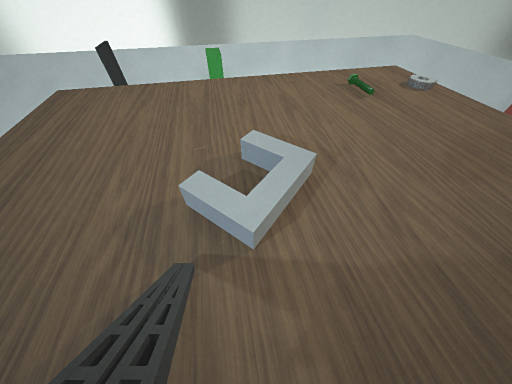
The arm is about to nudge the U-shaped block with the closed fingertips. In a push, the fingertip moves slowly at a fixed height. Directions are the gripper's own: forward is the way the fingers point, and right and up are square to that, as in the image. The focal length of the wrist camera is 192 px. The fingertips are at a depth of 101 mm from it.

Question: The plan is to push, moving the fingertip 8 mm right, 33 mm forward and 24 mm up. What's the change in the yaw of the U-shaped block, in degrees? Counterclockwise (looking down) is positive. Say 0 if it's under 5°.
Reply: -8

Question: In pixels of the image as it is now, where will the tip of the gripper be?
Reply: (211, 204)

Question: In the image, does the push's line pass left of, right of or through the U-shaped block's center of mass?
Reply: Left of it
